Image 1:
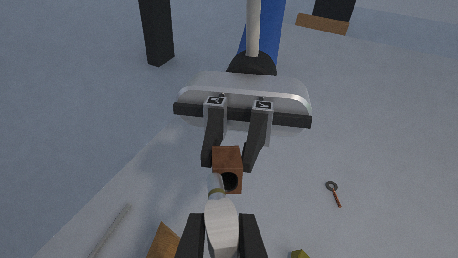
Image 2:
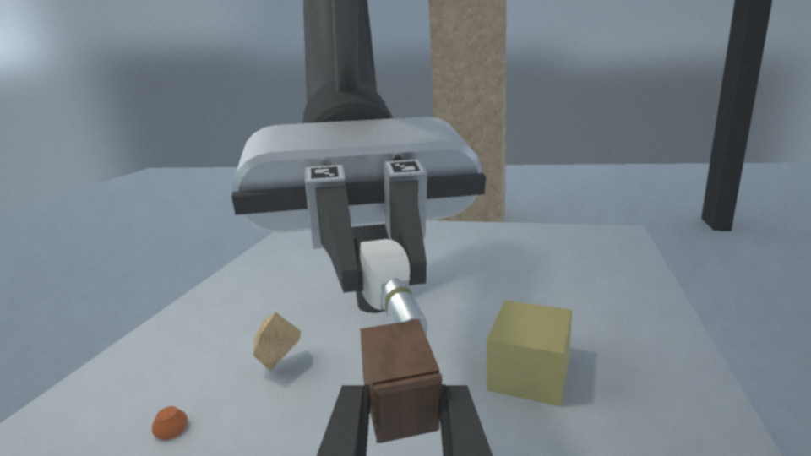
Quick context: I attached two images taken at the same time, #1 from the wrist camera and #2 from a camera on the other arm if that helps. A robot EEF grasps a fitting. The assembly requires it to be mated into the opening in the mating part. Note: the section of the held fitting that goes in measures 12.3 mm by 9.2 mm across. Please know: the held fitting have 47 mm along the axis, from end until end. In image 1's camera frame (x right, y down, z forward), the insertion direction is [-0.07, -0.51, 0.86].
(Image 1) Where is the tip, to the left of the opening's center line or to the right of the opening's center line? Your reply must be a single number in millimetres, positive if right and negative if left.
-7.7
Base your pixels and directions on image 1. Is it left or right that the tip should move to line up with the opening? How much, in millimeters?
right, 7.7 mm
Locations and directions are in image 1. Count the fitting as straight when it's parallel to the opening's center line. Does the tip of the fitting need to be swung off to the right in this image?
Yes.
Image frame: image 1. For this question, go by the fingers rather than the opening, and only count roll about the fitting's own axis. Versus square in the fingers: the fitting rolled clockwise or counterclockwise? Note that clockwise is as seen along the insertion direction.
counterclockwise
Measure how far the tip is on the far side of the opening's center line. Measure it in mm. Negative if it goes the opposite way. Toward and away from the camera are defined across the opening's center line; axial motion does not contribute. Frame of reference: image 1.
-3.6
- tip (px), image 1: (214, 180)
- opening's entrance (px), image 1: (227, 182)
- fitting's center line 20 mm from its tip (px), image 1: (218, 206)
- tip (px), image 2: (413, 332)
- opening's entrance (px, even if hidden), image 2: (390, 349)
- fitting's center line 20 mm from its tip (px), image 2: (394, 294)
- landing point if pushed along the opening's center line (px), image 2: (415, 336)
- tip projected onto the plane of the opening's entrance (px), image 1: (214, 178)
